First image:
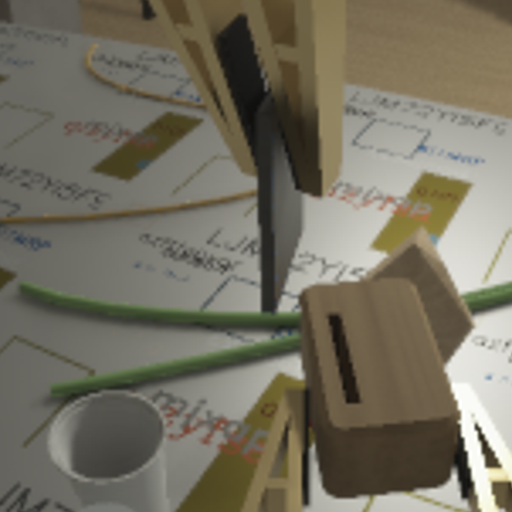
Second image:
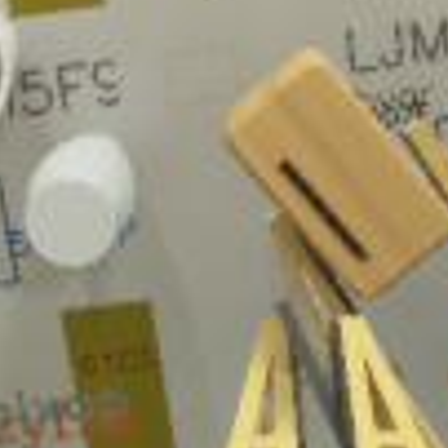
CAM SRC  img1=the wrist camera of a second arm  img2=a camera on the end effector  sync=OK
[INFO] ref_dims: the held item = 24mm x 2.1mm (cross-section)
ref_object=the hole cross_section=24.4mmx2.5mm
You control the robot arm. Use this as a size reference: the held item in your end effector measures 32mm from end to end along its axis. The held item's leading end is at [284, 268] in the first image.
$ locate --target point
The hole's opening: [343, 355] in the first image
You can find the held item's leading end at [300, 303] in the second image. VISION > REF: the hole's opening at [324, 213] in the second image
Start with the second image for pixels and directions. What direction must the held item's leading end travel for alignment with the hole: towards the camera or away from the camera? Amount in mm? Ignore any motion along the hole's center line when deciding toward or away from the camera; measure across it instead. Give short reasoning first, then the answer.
The second image: leading end at [300, 303], hole at [324, 213]
The first image: leading end at [284, 268], hole at [343, 355]
Let g be the gap along the axis, d the offset away from the second image's camera, and s the offset to the right in the second image
s ≈ -7.7 mm
In the second image it looks 12.6 mm out along the axis: 0.26 g + 0.96 d + 0.07 s = 12.6
In the first image it looks 13.5 mm out along the axis: 0.75 g - 0.64 d - 0.19 s = 13.5
Solving: g = 22.5 mm, d = 7.6 mm
Answer: 7.6 mm towards
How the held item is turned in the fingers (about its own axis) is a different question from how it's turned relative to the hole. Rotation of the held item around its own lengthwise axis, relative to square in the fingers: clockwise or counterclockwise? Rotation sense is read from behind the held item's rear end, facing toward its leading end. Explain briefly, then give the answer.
Across its leading end, its midline runs from [294, 306] to [306, 301]
Square in the fingers, that would run from [294, 303] to [307, 303]
So it's rolled about 24° counterclockwise
Answer: Counterclockwise
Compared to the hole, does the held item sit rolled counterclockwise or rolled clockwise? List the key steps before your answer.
Across its leading end, its midline runs from [294, 306] to [306, 301]
Matched to the hole, that would run from [295, 307] to [305, 299]
So it's rolled about 16° clockwise
Answer: Clockwise
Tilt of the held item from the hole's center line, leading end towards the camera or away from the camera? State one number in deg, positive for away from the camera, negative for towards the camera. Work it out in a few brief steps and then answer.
Leading end at [300, 303]
30 mm back along its center line: [315, 372]
If it were straight, that would be at [314, 375]
The difference has a component of 2.6 px towards the camera
At about 6.78 px/mm, that's 2.6 / 6.78 = 0.4 mm
Its rear end leans asin(0.4 / 30) = 1° that way, so its leading end points away from the camera
Answer: 1
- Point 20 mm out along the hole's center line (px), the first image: [344, 264]
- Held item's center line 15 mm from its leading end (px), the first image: [282, 185]
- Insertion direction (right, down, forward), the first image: [0.00, 0.85, 0.53]
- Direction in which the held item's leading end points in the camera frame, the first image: [-0.02, 0.85, 0.53]
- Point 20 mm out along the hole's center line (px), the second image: [334, 243]
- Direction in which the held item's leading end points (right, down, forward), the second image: [-0.01, -0.13, 0.99]
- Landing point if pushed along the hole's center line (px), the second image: [293, 263]
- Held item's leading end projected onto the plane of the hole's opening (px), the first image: [287, 373]
